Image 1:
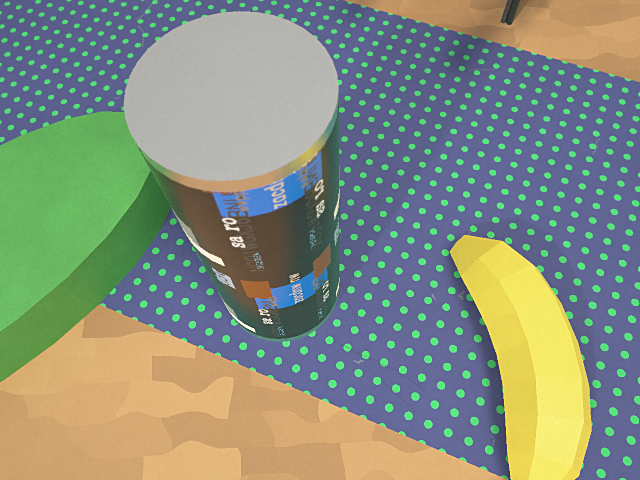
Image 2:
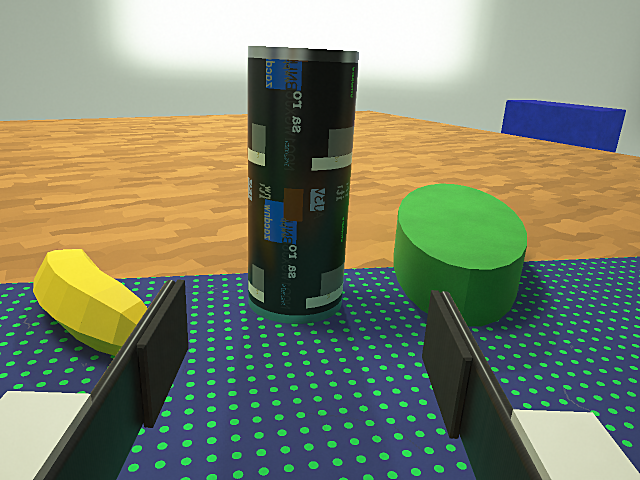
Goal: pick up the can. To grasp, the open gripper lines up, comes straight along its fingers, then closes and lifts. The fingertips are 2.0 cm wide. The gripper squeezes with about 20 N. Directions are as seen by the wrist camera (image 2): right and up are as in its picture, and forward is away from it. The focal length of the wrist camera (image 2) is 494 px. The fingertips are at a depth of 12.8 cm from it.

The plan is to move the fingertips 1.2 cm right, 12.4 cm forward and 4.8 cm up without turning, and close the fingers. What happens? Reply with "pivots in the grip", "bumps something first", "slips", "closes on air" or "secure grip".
bumps something first

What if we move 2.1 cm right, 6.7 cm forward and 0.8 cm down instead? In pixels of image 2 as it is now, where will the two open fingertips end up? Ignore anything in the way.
(287, 308) and (443, 314)

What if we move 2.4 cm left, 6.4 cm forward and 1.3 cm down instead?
(169, 324) and (329, 330)

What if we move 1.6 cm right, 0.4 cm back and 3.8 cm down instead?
(246, 469) and (492, 478)

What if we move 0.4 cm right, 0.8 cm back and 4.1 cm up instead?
(194, 149) and (450, 161)

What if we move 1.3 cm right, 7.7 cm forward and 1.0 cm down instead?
(269, 311) and (418, 317)

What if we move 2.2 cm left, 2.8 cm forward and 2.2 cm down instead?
(143, 370) and (338, 378)
